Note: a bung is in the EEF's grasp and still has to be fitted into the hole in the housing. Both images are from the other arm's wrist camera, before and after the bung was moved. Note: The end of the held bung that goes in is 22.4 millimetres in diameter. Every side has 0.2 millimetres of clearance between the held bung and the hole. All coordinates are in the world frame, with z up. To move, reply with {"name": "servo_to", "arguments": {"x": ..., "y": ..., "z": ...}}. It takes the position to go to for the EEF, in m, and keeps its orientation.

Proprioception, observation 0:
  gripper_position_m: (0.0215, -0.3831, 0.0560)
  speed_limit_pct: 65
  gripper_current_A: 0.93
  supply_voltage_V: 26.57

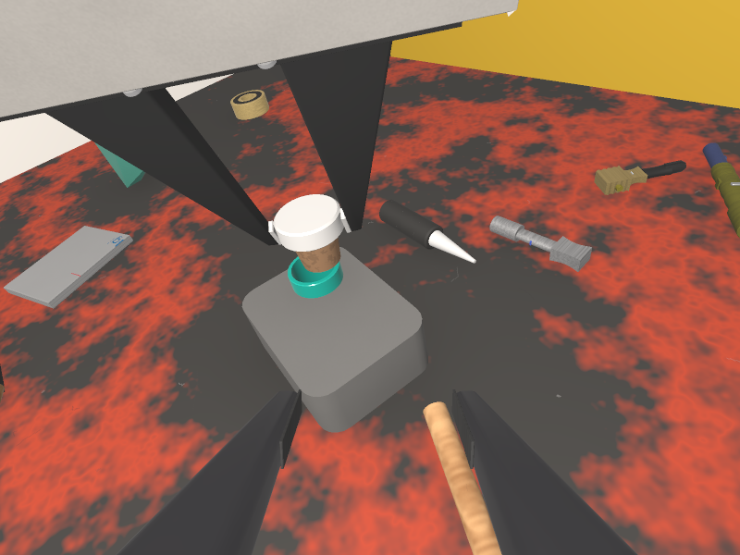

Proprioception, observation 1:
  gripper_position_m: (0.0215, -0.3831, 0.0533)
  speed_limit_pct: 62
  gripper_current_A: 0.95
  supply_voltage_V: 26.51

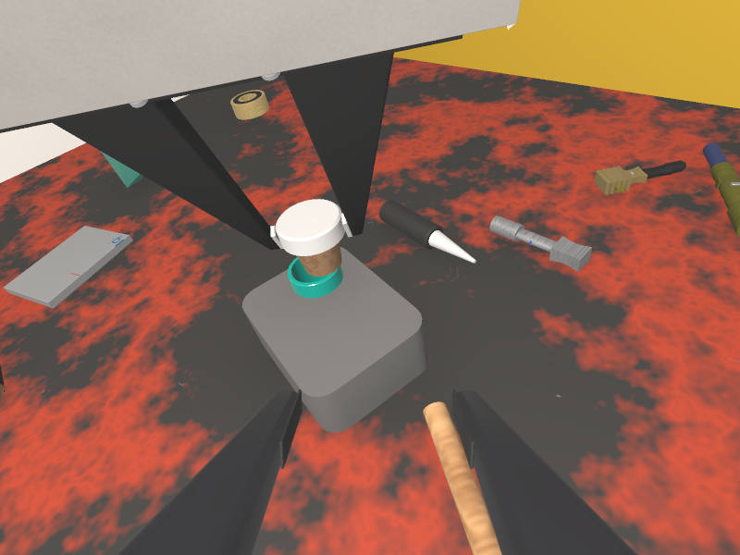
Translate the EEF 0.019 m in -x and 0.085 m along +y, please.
{"name": "servo_to", "arguments": {"x": 0.0025, "y": -0.2981, "z": 0.0533}}
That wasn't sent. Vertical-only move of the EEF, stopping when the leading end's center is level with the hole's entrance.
{"name": "servo_to", "arguments": {"x": 0.0215, "y": -0.3831, "z": 0.0532}}
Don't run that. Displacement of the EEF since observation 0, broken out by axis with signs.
(0.0000, 0.0000, -0.0027)
